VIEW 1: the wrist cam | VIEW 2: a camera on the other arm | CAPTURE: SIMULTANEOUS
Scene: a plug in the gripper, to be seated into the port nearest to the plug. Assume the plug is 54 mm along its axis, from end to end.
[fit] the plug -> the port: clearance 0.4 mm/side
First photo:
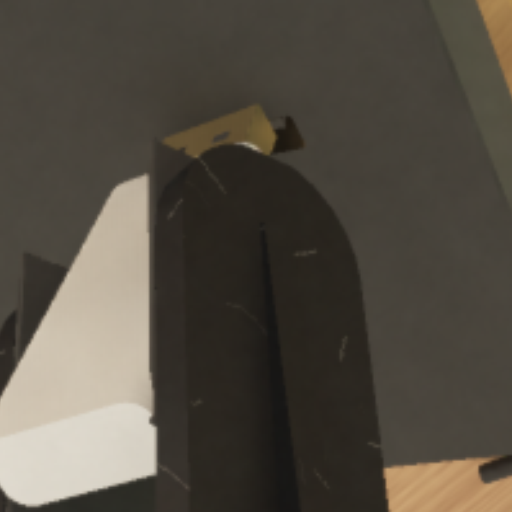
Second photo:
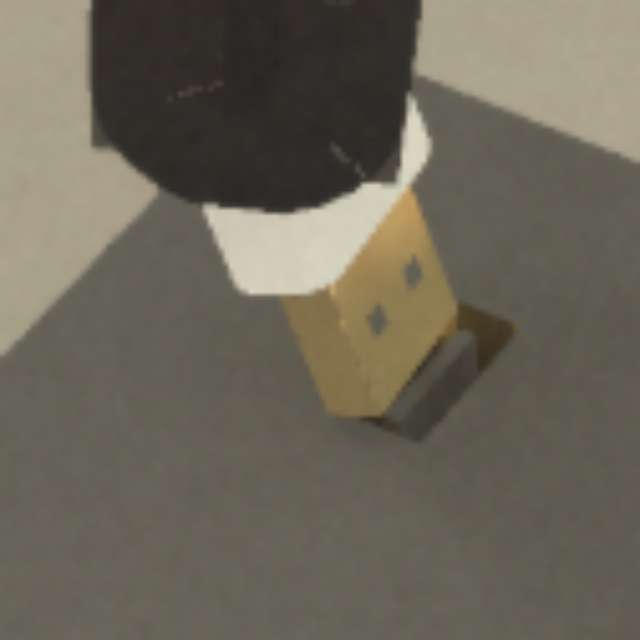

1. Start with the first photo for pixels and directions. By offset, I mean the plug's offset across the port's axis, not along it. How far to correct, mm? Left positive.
-3 mm

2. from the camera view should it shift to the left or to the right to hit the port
to the right

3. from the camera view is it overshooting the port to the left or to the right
to the left

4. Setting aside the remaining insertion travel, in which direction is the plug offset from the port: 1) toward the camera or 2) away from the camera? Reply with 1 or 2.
1

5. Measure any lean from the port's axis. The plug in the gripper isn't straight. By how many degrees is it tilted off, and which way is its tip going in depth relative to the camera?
17°, tip away from the camera

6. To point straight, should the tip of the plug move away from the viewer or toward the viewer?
toward

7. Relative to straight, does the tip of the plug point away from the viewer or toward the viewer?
away

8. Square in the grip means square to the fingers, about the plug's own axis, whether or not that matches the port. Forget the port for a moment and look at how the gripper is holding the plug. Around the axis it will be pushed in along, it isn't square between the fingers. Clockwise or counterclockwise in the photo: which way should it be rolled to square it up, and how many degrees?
counterclockwise, 21 degrees

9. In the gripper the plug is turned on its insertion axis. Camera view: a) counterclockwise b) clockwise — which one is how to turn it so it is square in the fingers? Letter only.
a

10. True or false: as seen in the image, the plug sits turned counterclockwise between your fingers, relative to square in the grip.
False

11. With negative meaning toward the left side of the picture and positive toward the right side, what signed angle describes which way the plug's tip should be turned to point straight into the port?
-7°

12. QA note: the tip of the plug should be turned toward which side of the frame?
Left

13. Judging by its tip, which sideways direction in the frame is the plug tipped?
Right

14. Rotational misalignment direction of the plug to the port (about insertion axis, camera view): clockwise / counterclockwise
counterclockwise

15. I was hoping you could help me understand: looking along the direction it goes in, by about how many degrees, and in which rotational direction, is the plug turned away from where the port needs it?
8° counterclockwise
